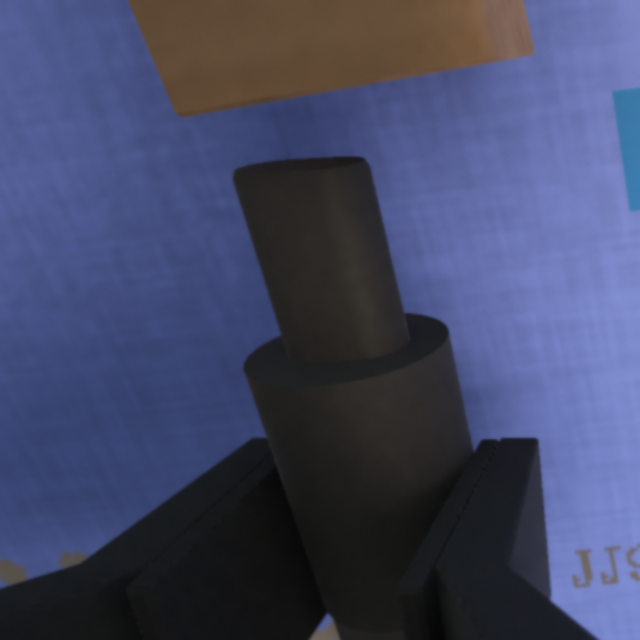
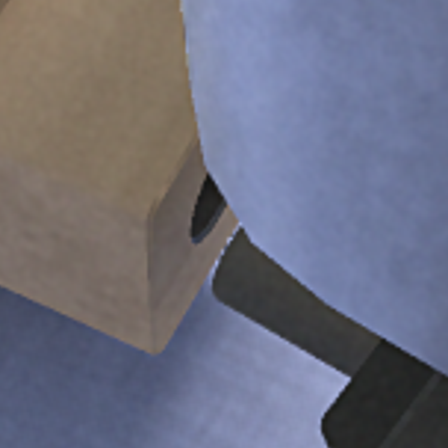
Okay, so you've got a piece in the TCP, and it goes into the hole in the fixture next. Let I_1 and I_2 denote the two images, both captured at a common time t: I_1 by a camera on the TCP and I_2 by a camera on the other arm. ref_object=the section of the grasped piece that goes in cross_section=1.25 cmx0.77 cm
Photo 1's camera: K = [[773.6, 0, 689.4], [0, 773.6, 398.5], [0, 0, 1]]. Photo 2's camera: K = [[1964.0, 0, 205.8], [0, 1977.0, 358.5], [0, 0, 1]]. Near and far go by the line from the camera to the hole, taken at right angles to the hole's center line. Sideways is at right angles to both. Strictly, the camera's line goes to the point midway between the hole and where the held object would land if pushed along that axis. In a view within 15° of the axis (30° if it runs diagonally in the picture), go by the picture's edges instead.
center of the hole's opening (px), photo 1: (377, 82)
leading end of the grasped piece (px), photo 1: (300, 164)
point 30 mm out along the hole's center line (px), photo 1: (464, 362)
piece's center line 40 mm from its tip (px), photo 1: (394, 510)
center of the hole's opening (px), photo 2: (231, 165)
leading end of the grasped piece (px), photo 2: (252, 232)
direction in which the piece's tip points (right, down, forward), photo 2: [-0.84, -0.49, 0.24]
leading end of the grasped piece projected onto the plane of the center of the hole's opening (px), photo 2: (187, 204)
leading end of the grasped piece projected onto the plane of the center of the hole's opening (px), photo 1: (277, 100)

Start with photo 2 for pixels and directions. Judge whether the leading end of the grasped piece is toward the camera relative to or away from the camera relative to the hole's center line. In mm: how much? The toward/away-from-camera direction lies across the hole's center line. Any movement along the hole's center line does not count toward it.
toward, 8.2 mm

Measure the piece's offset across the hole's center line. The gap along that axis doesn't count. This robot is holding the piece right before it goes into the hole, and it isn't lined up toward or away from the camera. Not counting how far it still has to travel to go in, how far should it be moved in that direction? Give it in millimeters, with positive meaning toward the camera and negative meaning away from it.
-8.2 mm

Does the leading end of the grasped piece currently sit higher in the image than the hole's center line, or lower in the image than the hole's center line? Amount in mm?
lower, 4.3 mm

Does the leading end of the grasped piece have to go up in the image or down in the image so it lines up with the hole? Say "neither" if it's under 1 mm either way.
up

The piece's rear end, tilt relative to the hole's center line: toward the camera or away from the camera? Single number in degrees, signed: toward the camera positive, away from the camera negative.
2

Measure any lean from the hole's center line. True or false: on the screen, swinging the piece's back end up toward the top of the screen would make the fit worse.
False

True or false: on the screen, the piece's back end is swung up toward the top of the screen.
False

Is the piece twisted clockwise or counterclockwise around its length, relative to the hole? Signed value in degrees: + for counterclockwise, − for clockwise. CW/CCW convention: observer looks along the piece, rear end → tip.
2

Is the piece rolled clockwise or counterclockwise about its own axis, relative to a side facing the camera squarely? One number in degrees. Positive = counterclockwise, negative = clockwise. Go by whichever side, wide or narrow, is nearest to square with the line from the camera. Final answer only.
-27

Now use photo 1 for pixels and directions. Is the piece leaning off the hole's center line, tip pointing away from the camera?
no

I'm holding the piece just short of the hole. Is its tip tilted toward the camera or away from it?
Toward the camera.
